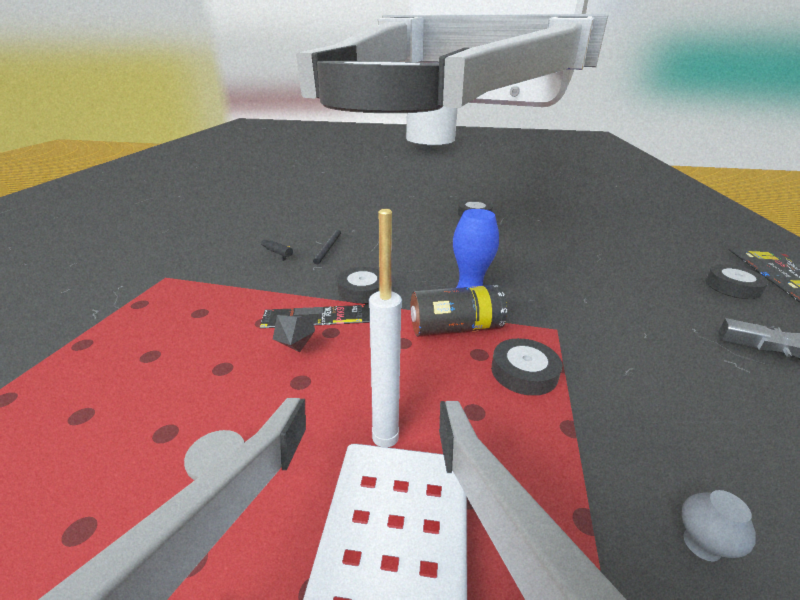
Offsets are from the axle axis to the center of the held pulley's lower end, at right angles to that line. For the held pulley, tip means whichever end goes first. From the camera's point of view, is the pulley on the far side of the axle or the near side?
The far side

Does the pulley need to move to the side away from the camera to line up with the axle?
No

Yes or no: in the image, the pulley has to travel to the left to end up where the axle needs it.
No

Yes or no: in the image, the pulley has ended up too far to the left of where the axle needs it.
Yes
